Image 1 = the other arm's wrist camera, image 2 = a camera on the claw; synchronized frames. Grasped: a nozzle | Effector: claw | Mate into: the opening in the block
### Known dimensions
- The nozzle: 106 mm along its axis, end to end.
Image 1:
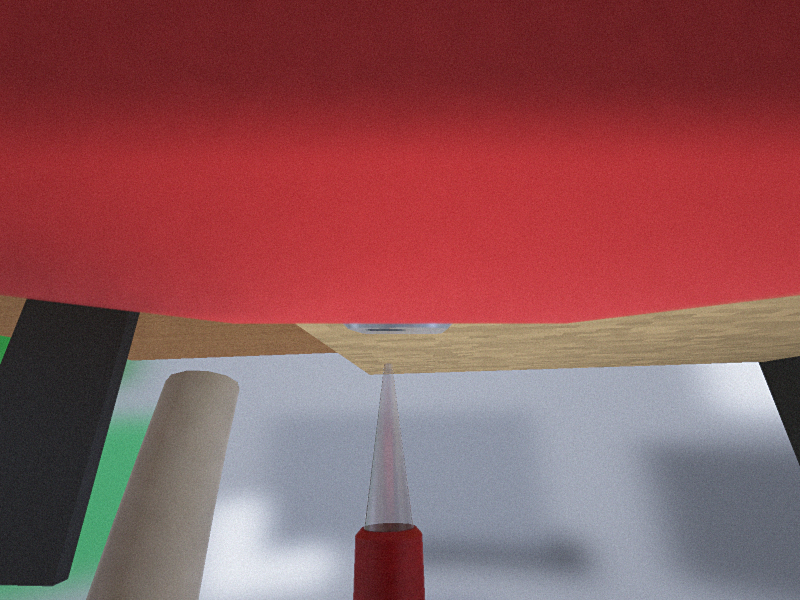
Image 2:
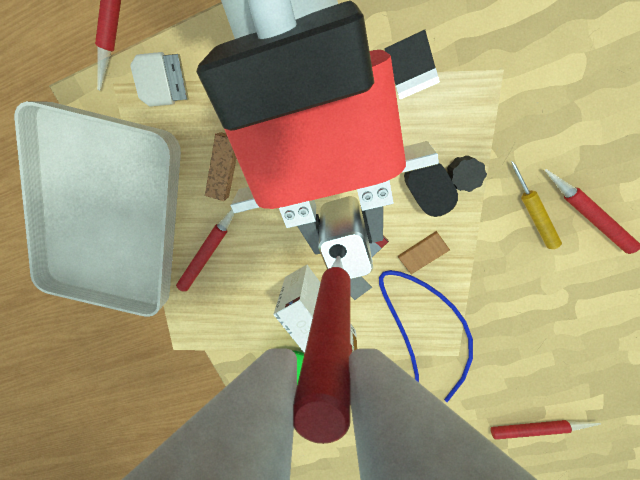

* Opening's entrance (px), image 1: (385, 330)
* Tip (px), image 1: (388, 364)
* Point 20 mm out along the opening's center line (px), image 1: (384, 419)
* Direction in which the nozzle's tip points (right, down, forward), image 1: [-0.02, -0.89, 0.46]
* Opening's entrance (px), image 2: (337, 251)
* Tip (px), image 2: (338, 257)
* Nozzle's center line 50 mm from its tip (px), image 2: (333, 300)
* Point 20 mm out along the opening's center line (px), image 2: (338, 276)
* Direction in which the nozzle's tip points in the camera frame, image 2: [0.10, -0.25, 0.96]
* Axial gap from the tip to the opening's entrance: 7.9 mm
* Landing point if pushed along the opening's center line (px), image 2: (338, 248)
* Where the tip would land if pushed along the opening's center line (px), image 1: (388, 329)
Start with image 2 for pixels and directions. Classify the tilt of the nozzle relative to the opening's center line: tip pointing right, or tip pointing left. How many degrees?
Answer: Right, 3°
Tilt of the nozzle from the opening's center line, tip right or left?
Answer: Right
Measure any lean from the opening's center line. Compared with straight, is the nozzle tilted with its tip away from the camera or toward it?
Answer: It's tilted with its tip away from the camera.
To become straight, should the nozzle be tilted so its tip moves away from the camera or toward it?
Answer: It should be tilted so its tip moves toward the camera.
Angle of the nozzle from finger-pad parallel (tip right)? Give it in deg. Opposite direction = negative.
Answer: +6
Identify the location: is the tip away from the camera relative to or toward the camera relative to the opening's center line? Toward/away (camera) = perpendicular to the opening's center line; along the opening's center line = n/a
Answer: Toward
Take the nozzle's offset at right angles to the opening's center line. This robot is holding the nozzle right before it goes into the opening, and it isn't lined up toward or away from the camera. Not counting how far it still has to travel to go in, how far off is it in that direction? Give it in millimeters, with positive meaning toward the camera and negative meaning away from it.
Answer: +1.9 mm
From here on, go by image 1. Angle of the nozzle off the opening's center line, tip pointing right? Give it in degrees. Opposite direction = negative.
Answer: -1
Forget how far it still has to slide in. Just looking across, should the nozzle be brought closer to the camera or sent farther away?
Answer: farther away
